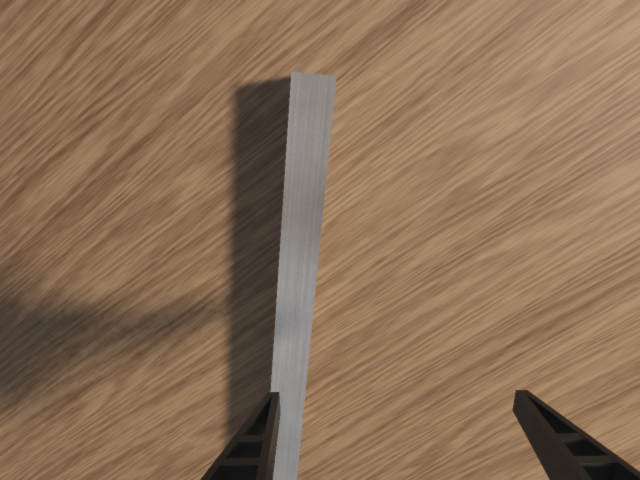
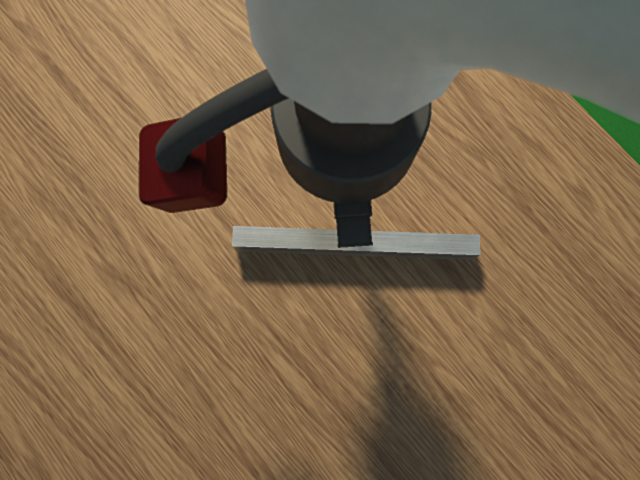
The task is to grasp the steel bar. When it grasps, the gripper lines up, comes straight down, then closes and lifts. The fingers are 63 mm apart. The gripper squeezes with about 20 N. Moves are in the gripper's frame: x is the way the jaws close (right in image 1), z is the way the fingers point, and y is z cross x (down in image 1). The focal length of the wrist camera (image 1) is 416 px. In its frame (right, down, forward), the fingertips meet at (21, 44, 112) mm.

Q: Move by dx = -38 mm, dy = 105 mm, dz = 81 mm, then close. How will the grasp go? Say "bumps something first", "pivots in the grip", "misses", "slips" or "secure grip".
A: pivots in the grip
